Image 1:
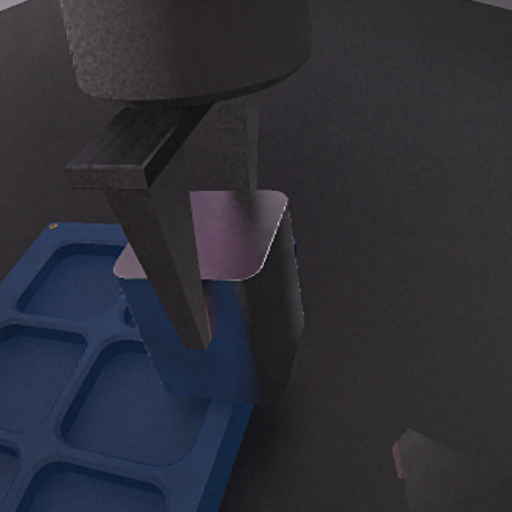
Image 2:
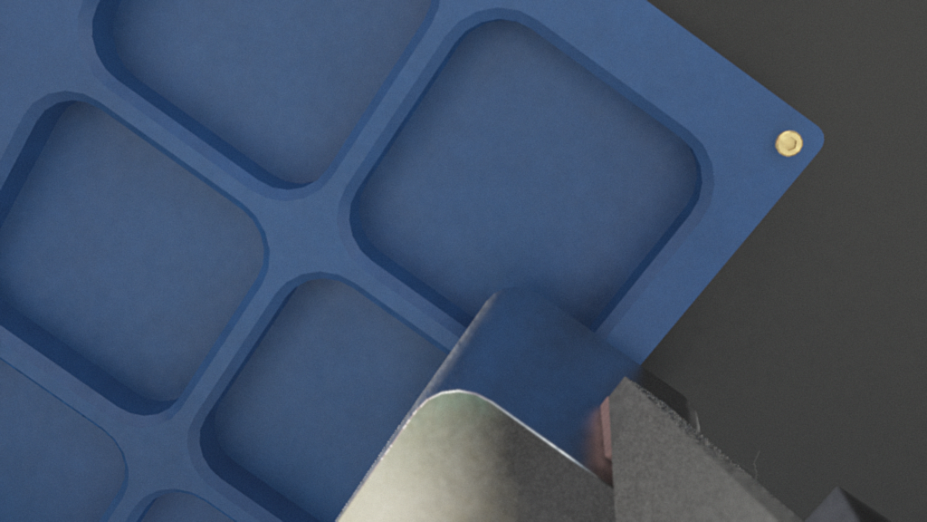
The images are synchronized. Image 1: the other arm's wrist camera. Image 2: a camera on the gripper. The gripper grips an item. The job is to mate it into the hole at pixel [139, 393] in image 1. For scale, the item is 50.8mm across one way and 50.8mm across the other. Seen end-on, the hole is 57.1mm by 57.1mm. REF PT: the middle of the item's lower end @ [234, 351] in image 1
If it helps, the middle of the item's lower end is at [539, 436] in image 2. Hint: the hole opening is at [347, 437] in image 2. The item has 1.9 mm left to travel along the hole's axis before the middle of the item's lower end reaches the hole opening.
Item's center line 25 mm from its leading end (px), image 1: [222, 306]
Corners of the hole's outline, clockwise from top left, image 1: [107, 333], [227, 350], [180, 467], [49, 437]
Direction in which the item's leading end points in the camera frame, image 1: [0.12, 0.63, 0.77]
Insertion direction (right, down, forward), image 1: [0.06, 0.62, 0.78]
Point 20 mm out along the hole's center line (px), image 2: [321, 482]
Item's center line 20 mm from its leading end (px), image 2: [527, 479]
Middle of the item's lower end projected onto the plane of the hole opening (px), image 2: [539, 432]
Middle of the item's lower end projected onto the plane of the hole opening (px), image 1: [235, 354]
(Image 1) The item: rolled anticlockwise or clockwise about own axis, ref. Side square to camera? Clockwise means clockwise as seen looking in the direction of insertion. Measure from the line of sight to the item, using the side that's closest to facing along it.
Clockwise
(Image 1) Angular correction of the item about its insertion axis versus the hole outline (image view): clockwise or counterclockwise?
clockwise
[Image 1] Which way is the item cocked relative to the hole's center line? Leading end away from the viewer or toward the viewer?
Toward
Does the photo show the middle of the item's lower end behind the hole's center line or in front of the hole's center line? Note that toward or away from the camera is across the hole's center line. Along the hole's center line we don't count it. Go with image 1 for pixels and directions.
Behind
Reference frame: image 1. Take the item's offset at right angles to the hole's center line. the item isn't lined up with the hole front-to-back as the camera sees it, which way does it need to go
forward, toward the camera
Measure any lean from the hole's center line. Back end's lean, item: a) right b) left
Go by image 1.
b
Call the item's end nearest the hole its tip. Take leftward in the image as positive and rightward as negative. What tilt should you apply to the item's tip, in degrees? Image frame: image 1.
3°
